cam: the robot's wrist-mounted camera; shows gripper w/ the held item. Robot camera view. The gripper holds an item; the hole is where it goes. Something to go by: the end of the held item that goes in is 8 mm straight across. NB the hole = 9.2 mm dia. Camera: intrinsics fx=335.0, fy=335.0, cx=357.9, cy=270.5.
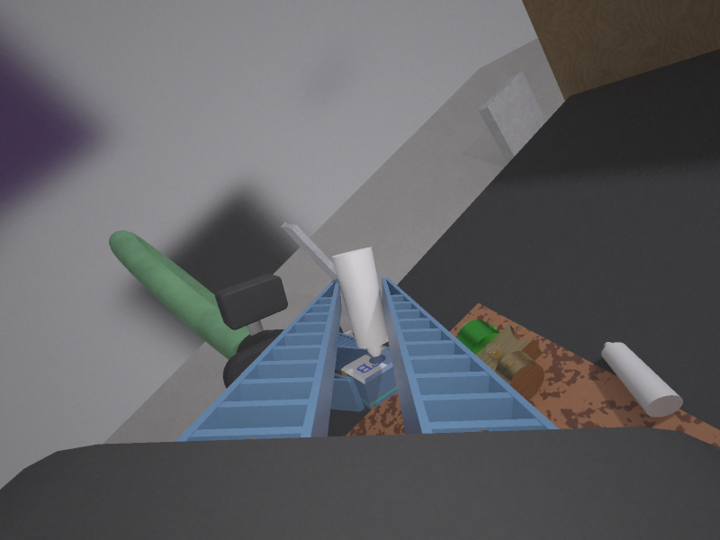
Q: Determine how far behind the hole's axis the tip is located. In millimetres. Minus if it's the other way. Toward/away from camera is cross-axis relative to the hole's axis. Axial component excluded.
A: -1

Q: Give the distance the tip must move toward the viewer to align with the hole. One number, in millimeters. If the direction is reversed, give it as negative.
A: -1

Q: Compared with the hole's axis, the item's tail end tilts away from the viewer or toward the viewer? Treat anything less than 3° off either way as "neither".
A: Away

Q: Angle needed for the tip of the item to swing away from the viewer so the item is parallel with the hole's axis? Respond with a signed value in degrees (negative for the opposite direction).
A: +7.5

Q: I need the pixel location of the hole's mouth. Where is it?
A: (377, 359)

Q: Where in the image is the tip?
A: (376, 354)

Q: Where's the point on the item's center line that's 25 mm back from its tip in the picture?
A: (365, 309)

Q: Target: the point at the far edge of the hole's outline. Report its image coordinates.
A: (376, 355)

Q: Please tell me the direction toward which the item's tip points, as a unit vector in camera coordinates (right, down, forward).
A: [0.23, 0.97, 0.11]

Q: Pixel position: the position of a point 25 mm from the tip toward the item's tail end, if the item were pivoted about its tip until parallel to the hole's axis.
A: (365, 311)

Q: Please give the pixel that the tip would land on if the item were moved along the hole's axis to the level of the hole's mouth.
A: (377, 360)
